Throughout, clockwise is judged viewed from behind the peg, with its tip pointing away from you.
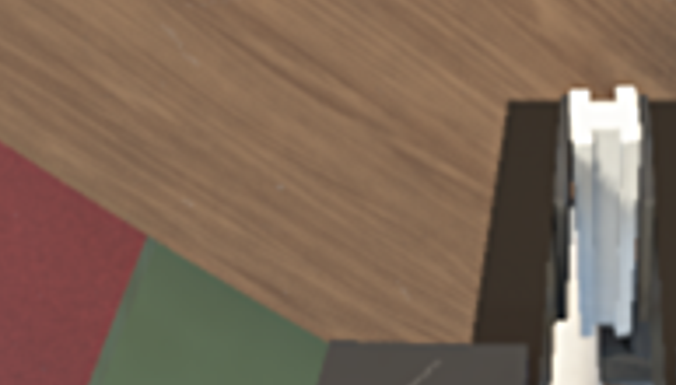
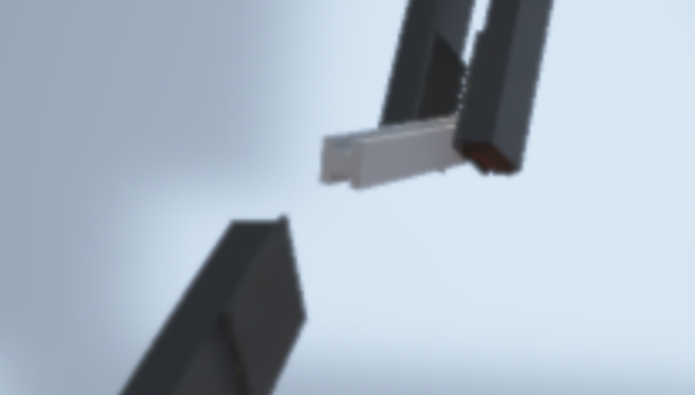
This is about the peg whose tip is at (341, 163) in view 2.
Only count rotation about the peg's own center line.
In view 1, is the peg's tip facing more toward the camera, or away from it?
Away
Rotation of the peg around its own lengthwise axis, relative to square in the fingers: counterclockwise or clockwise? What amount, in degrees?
Counterclockwise, 4 degrees
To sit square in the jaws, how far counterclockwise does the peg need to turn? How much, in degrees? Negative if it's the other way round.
-4
